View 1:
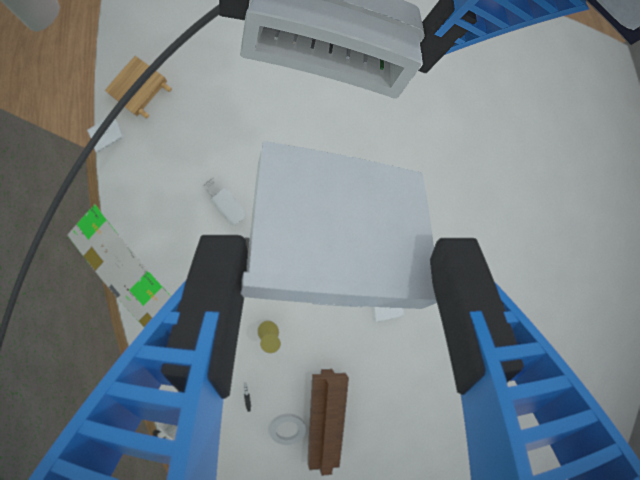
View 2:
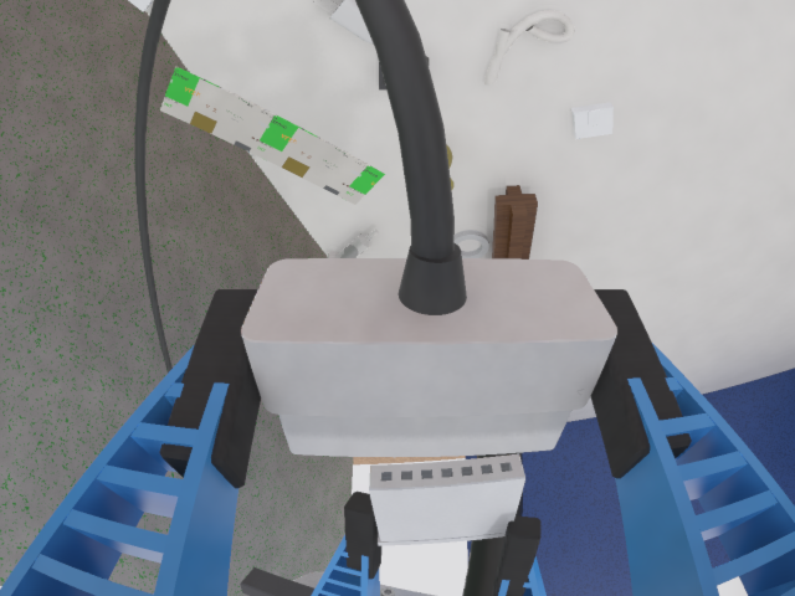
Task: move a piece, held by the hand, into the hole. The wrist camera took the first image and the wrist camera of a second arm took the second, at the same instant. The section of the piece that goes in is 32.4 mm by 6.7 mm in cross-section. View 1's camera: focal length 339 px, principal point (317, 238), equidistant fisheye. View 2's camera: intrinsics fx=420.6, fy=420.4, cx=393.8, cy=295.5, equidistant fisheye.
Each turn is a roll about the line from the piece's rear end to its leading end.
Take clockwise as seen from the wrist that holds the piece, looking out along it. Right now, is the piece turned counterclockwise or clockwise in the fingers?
Clockwise
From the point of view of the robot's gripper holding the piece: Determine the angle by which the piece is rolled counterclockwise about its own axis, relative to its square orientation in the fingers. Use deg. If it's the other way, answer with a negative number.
-16
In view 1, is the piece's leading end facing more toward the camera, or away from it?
Away
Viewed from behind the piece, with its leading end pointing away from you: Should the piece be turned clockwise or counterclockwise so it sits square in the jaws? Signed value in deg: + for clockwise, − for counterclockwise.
-16
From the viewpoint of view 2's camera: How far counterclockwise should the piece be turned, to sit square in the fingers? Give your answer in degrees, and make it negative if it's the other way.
-16
